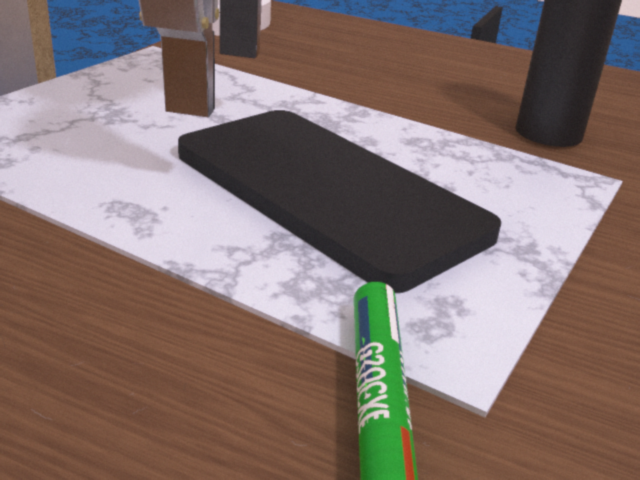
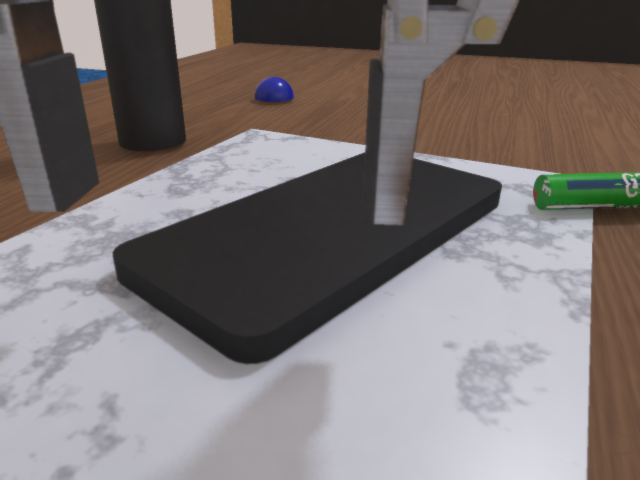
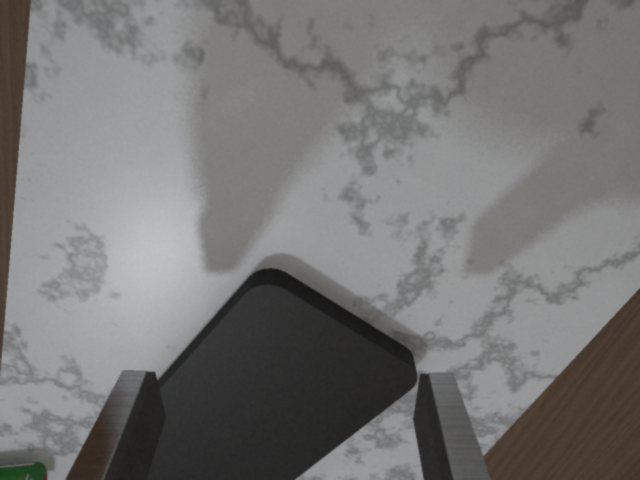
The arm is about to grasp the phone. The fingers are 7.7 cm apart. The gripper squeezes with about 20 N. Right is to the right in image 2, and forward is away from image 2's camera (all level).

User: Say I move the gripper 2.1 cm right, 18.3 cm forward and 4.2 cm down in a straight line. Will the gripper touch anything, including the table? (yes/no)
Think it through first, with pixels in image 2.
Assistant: Path of the gripper's tip: (221, 201) to (310, 146)
Height above the table: 4.0 cm to -0.1 cm
After 14.1 cm, a finger hits the phone at (375, 162).
Answer: yes
